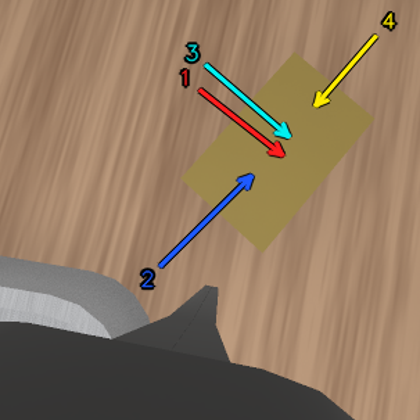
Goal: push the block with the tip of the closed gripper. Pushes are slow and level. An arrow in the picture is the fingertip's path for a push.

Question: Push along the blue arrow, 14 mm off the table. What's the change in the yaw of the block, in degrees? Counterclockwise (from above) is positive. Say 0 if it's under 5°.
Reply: 0
